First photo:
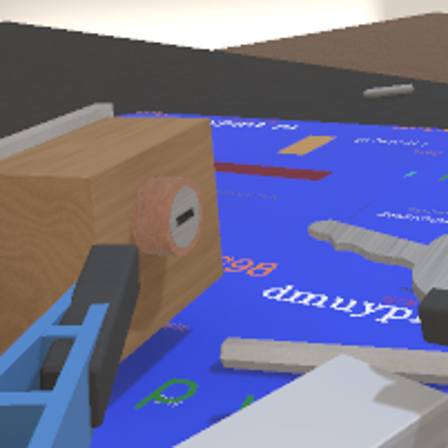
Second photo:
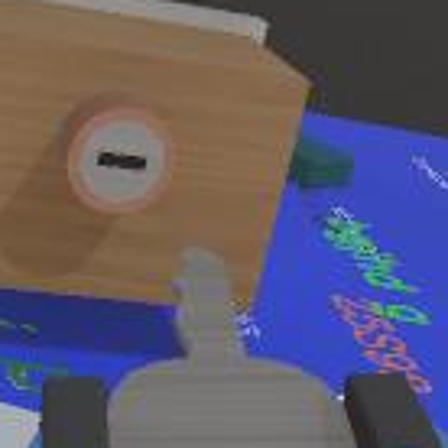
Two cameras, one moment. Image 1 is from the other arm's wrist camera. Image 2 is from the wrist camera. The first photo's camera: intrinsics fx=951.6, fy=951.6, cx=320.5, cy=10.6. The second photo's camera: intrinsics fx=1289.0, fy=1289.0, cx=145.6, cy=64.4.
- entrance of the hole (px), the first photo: [185, 216]
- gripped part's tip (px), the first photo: [310, 228]
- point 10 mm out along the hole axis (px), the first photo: [225, 219]
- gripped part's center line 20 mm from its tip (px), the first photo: [394, 251]
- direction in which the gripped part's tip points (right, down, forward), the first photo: [-0.87, -0.13, 0.48]
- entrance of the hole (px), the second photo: [122, 161]
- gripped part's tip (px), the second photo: [192, 253]
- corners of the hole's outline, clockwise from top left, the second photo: [99, 151], [147, 157], [144, 171], [96, 164]
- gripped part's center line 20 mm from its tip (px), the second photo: [208, 337]
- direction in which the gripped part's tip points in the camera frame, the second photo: [-0.07, -0.37, 0.93]
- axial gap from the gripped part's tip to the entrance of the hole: 28.7 mm
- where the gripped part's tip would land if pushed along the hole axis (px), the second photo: [140, 178]
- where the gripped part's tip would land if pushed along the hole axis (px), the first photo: [193, 221]

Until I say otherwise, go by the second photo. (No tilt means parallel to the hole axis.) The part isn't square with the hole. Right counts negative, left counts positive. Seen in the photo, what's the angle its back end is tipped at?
10°

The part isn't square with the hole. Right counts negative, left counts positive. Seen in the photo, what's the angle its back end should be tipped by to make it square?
-10°

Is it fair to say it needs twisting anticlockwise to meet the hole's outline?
No

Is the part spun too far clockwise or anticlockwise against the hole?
anticlockwise

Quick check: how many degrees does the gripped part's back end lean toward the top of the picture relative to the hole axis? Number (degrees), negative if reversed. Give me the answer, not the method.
-6

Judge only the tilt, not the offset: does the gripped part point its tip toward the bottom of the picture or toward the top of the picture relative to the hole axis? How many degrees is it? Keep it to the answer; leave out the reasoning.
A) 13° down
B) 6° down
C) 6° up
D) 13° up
C

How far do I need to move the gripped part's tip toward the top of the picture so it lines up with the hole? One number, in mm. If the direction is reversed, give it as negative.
3.0

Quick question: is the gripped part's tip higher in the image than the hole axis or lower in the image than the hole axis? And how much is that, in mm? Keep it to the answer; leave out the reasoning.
3.0 mm lower

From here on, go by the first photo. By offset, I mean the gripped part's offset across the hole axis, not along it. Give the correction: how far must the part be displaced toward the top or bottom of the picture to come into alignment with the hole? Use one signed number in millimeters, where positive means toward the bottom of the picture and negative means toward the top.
-1.0 mm

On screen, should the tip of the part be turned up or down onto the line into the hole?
down

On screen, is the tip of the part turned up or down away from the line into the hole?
up

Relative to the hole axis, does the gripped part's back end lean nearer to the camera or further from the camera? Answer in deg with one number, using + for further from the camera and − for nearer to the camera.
-6

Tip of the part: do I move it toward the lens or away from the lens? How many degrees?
Toward the lens, 6°
